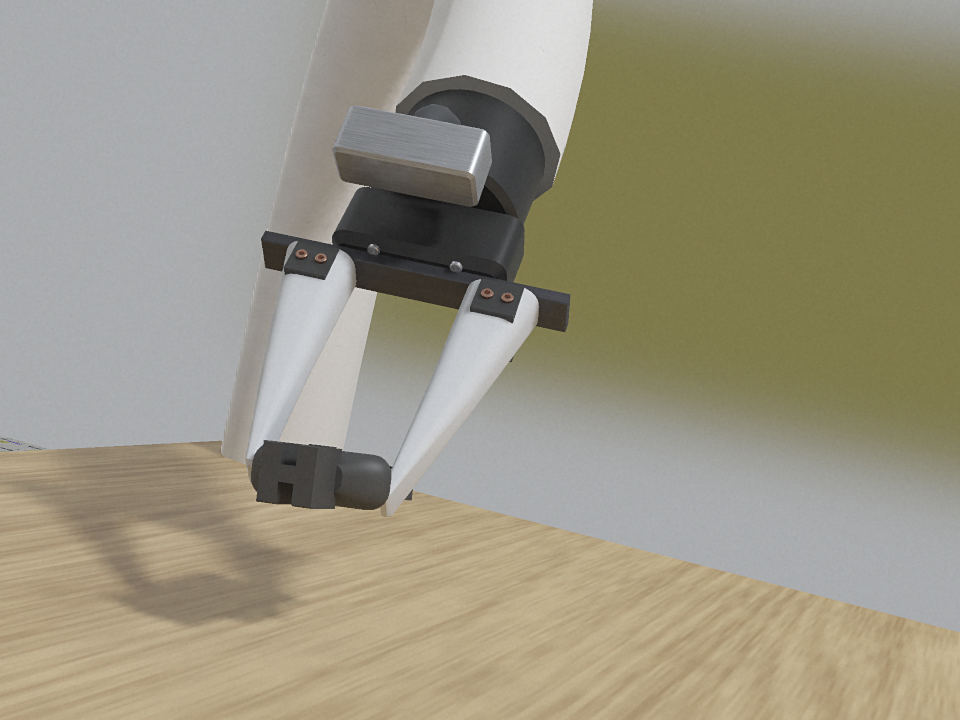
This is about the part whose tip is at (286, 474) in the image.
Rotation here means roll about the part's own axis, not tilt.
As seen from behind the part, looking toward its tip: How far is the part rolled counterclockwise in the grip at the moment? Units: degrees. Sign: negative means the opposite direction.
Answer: -6
